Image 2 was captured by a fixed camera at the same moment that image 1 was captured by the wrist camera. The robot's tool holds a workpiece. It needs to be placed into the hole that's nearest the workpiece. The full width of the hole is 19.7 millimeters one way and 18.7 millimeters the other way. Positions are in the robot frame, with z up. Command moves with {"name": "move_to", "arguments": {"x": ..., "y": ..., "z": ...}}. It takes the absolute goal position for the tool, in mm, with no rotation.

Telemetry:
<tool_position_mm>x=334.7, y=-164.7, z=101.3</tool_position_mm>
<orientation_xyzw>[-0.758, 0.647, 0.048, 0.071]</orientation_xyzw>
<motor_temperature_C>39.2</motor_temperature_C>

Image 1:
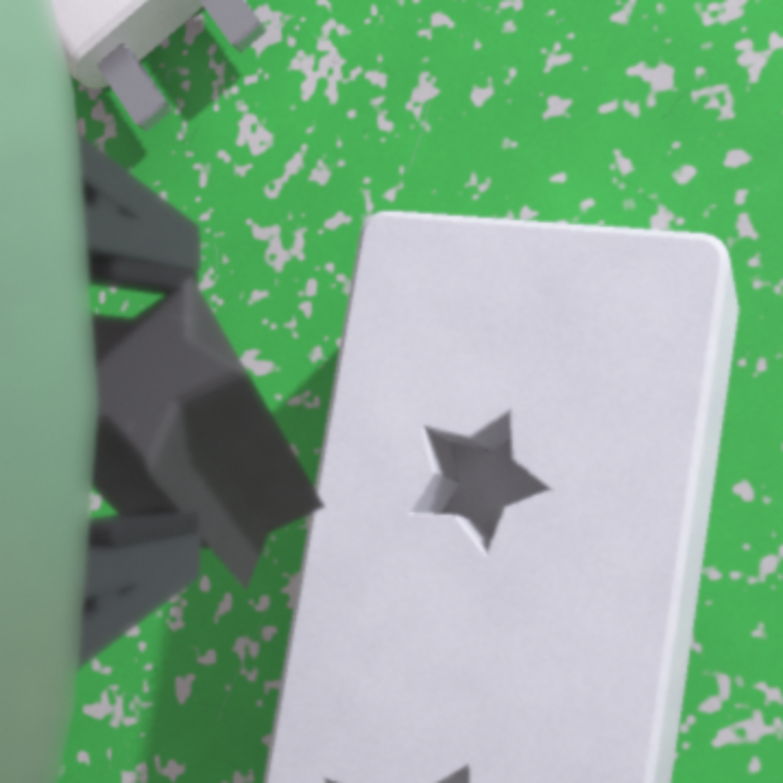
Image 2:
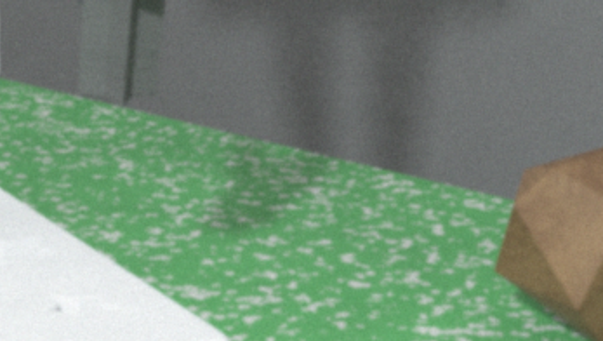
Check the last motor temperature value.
39.2 C

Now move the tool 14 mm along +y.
{"name": "move_to", "arguments": {"x": 334.7, "y": -150.7, "z": 101.3}}
